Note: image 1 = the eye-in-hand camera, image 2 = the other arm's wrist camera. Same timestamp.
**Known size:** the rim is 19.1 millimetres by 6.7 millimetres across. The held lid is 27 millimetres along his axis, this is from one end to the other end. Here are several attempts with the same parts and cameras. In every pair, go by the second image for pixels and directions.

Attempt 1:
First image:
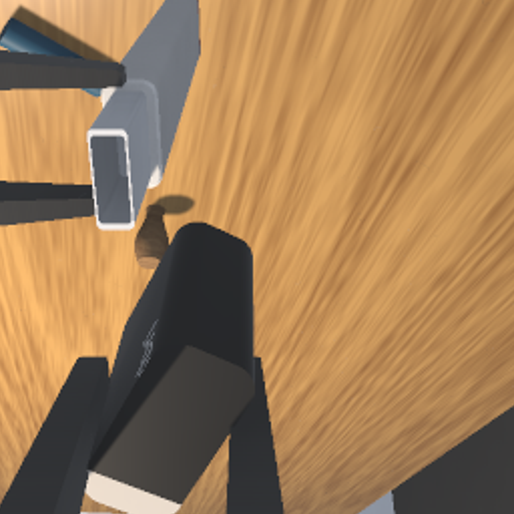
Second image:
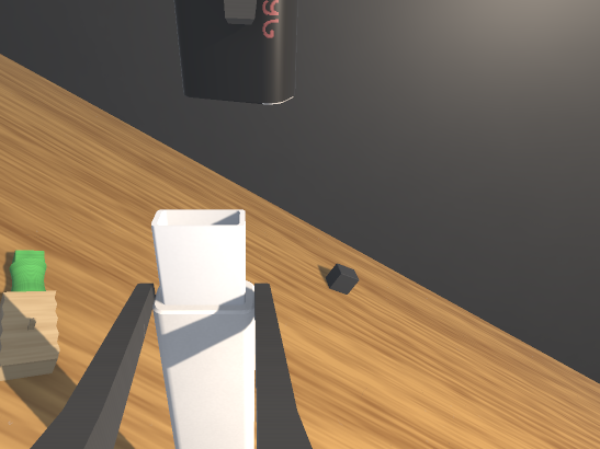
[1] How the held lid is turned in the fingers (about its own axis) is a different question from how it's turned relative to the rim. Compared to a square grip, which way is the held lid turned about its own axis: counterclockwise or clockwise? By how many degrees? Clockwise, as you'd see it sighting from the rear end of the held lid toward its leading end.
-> Clockwise, 28 deg
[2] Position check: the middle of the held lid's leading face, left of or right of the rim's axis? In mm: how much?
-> Right, 9 mm
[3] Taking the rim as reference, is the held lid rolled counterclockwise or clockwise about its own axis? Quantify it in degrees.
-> Clockwise, 28 deg
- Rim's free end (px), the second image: (199, 217)

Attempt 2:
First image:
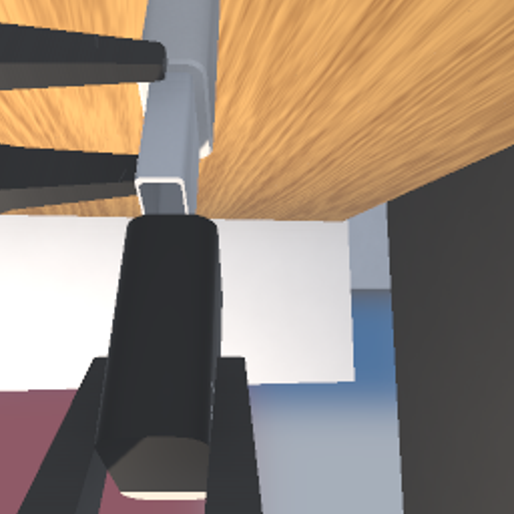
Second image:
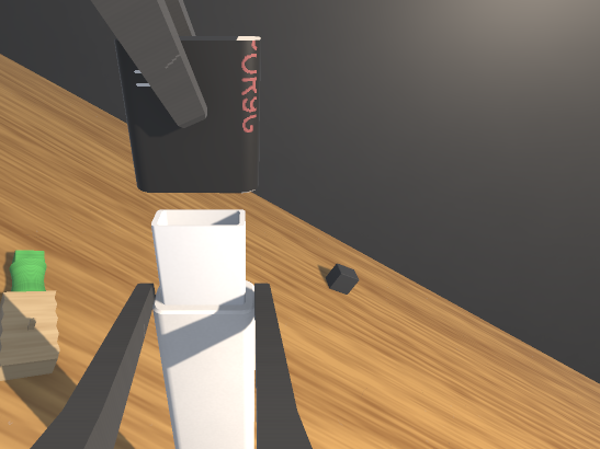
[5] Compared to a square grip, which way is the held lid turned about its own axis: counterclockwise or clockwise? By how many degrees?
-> 0 deg
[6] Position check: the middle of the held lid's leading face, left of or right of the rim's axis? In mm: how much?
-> Right, 1 mm
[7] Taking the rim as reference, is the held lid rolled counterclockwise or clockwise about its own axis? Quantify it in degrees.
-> 0 deg
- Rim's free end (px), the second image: (199, 217)

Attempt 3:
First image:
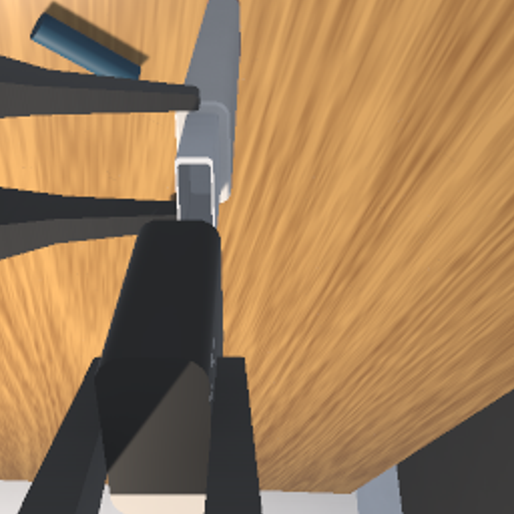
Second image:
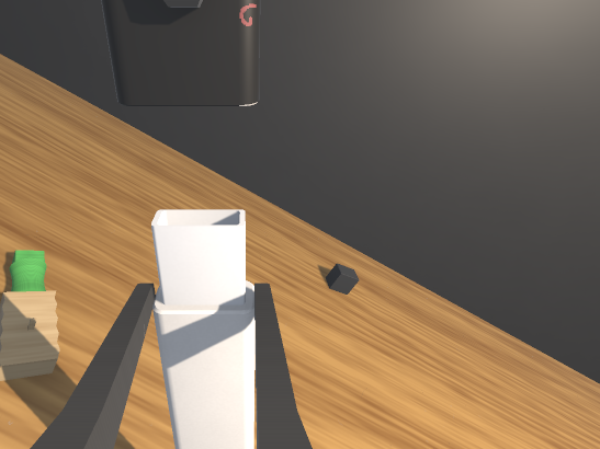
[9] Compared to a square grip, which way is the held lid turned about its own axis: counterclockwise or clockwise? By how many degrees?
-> 0 deg
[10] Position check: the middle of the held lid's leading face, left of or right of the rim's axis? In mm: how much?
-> 0 mm
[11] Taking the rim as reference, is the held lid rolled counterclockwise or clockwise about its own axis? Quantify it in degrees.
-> 0 deg
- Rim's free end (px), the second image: (199, 217)

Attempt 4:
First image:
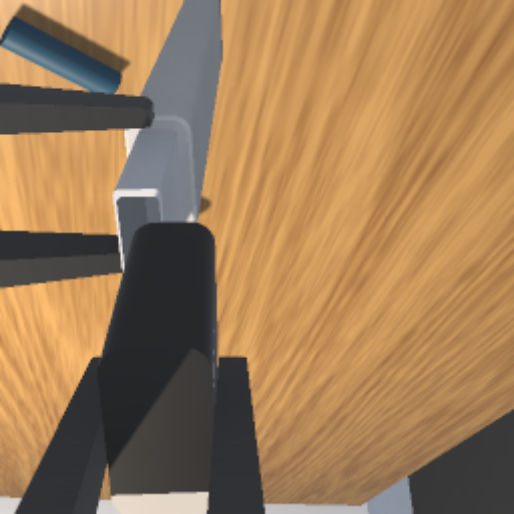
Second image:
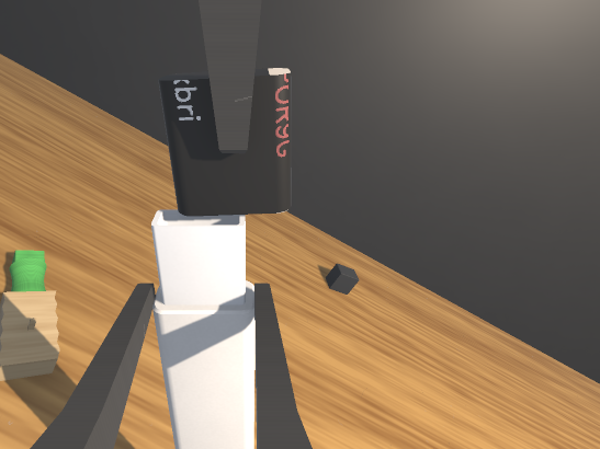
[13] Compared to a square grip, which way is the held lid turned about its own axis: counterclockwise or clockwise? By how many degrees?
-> 0 deg
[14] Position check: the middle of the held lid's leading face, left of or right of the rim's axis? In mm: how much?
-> Right, 8 mm
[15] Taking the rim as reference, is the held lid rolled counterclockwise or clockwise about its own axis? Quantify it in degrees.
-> Clockwise, 1 deg
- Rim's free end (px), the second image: (199, 217)

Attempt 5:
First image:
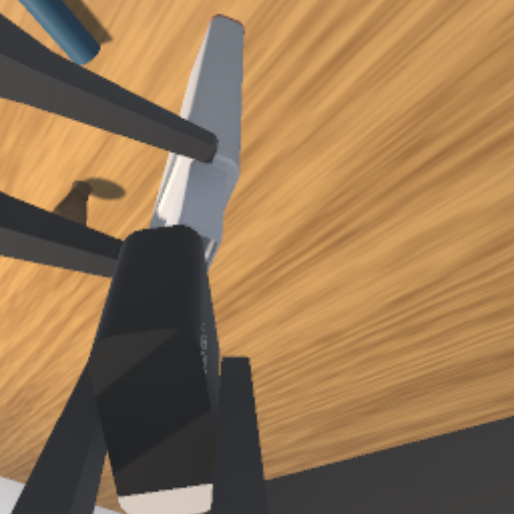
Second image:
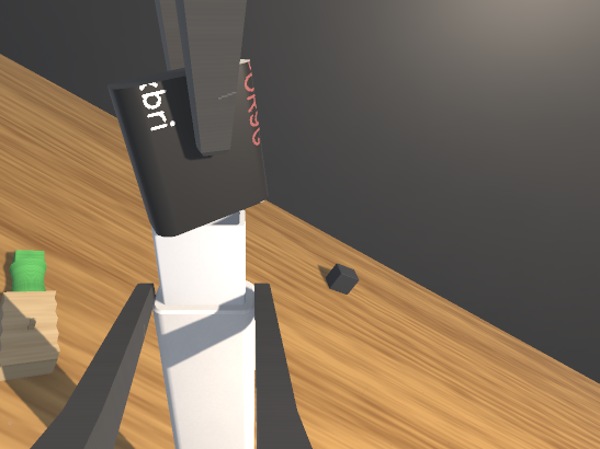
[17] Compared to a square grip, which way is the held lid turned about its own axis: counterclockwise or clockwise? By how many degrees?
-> Counterclockwise, 7 deg
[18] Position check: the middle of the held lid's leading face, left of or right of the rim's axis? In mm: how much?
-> Right, 2 mm
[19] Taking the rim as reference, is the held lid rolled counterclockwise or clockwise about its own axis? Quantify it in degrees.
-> Counterclockwise, 29 deg
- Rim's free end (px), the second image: (199, 217)

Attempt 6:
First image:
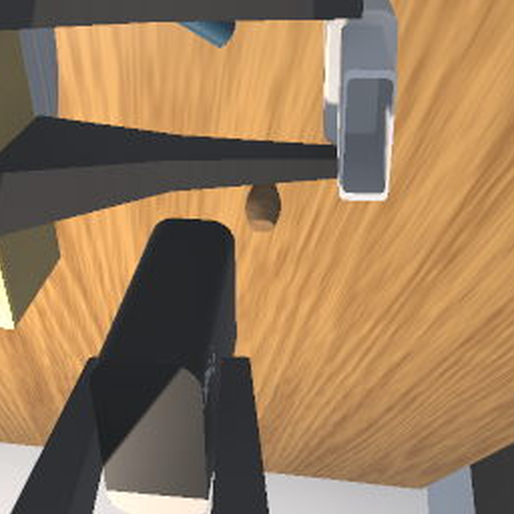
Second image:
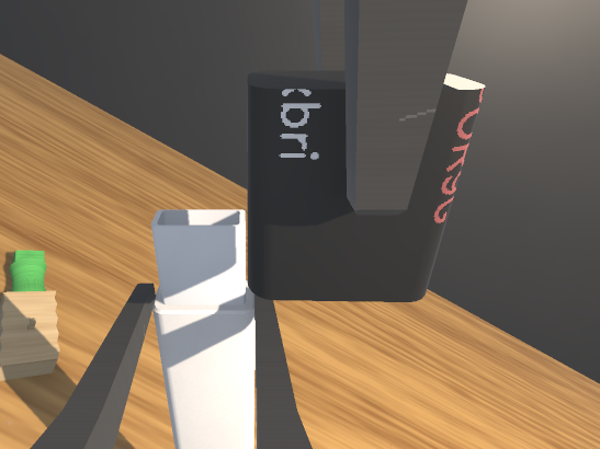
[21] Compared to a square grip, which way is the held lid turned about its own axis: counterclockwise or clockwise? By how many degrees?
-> 0 deg
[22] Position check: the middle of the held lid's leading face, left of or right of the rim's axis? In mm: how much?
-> Right, 23 mm
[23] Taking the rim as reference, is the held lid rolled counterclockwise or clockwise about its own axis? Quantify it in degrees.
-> Clockwise, 1 deg
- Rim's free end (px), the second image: (199, 217)
